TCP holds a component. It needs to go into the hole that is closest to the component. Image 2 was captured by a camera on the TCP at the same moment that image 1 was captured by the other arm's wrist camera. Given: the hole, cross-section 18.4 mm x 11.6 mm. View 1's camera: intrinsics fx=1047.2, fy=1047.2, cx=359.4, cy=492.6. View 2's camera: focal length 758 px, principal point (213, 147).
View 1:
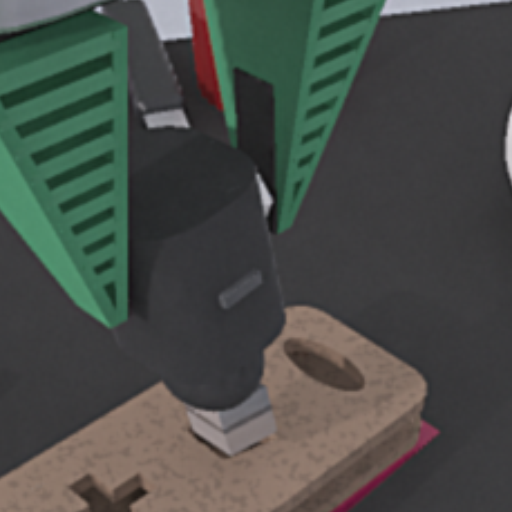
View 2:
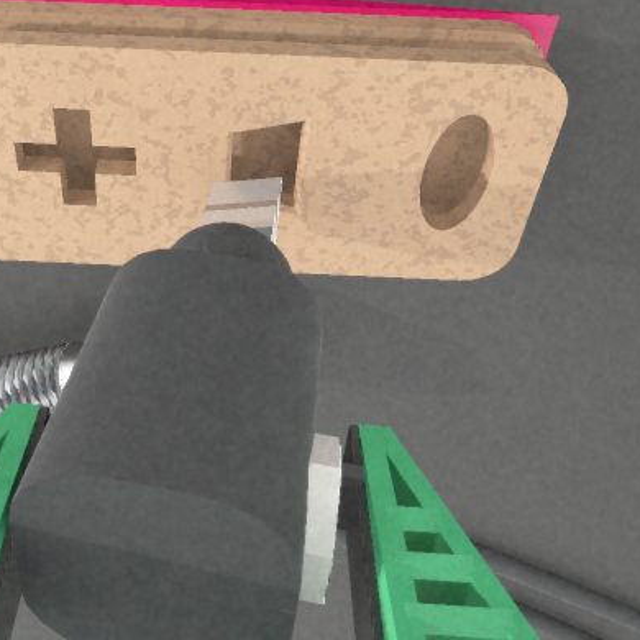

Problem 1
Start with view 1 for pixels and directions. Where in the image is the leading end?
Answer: (230, 429)

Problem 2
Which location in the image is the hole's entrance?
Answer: (224, 429)

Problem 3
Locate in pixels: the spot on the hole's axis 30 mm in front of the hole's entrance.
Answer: (220, 322)

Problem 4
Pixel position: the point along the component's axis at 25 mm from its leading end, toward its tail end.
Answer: (205, 342)

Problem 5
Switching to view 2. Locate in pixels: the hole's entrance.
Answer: (265, 167)

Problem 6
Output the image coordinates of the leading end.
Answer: (245, 215)

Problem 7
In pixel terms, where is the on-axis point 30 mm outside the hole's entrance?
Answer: (270, 302)

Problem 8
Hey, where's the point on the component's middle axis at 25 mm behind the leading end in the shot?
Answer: (219, 319)

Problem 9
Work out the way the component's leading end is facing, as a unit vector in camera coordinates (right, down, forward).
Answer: [0.18, -0.50, 0.85]

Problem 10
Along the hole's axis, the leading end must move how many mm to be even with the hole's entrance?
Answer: 6.0 mm

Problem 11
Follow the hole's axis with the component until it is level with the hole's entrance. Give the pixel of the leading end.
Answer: (245, 192)

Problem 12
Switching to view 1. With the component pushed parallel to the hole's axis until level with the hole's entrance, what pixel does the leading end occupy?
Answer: (231, 449)

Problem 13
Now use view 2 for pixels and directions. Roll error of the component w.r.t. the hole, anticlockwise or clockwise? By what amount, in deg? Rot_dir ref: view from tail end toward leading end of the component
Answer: 0°

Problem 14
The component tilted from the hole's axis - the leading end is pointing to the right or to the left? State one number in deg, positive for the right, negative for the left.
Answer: 8

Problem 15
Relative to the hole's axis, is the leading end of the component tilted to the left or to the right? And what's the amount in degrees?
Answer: 8° right

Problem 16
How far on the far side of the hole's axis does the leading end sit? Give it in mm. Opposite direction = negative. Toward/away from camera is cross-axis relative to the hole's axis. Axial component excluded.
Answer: 5.2

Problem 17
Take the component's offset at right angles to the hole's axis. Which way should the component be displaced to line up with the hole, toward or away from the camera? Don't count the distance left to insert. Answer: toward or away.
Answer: toward

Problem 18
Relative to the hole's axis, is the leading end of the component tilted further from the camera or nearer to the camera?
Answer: further

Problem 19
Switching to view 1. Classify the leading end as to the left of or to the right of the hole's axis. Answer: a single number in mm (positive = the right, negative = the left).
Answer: 1.4

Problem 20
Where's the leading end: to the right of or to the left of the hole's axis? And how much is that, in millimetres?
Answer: 1.4 mm right
